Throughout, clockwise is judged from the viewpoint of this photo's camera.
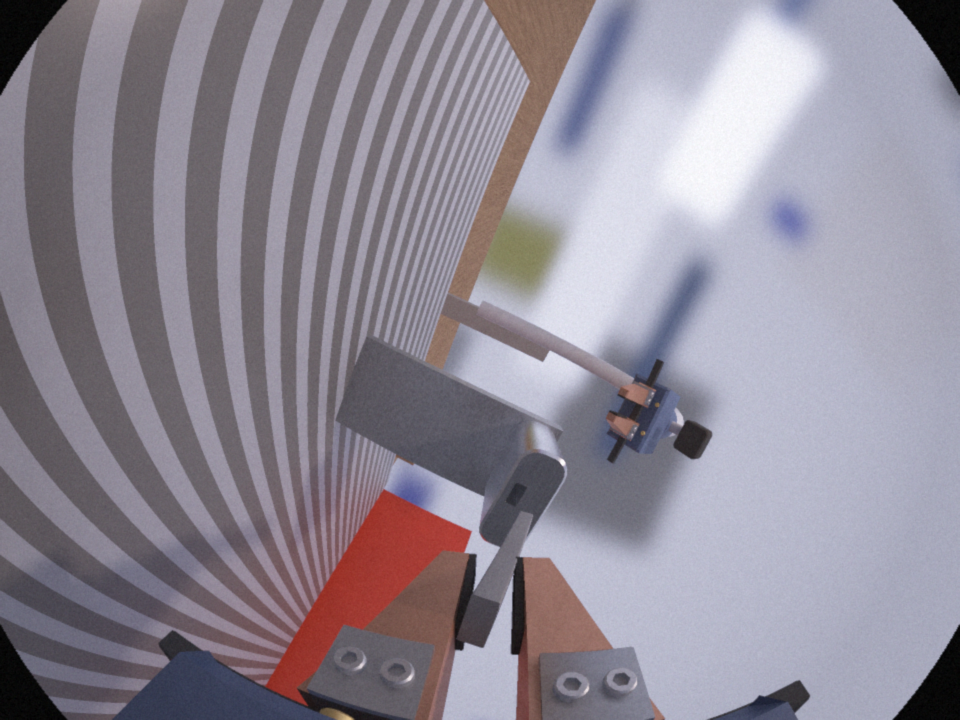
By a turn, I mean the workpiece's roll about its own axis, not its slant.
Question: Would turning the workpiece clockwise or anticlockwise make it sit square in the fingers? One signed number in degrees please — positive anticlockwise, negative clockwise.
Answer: 11.4
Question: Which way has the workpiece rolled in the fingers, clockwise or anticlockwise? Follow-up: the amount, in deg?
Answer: 11.4 degrees clockwise
